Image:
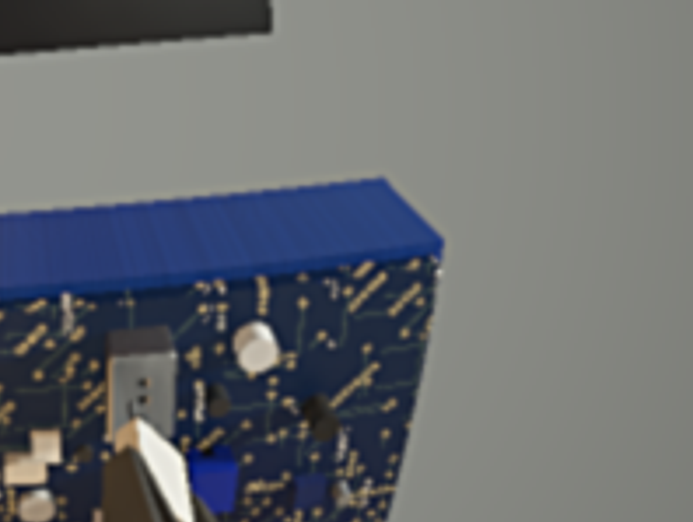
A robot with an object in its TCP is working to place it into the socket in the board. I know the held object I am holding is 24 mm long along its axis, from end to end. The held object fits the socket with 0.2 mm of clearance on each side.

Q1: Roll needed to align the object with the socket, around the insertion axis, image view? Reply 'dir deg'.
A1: cw 40
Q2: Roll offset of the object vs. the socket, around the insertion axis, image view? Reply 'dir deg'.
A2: ccw 40
